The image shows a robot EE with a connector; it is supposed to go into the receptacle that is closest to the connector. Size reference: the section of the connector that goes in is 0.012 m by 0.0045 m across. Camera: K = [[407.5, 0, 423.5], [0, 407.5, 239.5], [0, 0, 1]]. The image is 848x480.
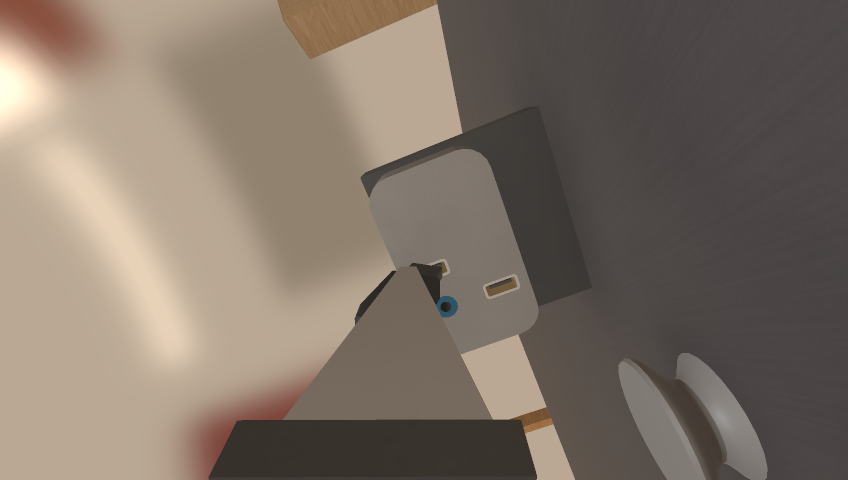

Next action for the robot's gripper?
Tilt the connector's back end 21 degrees to the right and 4 degrees nearer to the camera, pivoting on its tip. Turn it 22 degrees anticlockwise, as seen from its back end. Move the connector 0.0015 m to the right and 0.0051 m further from the camera. Then slide it straight in.
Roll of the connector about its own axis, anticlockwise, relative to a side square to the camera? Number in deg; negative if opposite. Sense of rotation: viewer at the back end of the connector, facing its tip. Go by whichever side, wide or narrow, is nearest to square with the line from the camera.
+34
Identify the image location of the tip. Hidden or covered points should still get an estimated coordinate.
(427, 270)
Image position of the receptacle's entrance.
(431, 271)
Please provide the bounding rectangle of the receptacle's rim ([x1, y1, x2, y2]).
[414, 260, 447, 282]
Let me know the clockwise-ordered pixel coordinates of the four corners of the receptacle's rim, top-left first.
(414, 271), (443, 260), (447, 271), (419, 282)
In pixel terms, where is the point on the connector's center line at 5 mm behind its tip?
(422, 275)
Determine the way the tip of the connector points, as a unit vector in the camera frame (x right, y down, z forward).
[0.34, -0.36, 0.87]
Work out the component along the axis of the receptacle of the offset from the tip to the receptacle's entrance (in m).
0.0112
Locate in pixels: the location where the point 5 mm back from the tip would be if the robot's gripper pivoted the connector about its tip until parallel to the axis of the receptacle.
(427, 275)
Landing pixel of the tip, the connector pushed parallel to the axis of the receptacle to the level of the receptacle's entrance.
(426, 259)
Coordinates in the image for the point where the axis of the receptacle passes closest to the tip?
(432, 282)
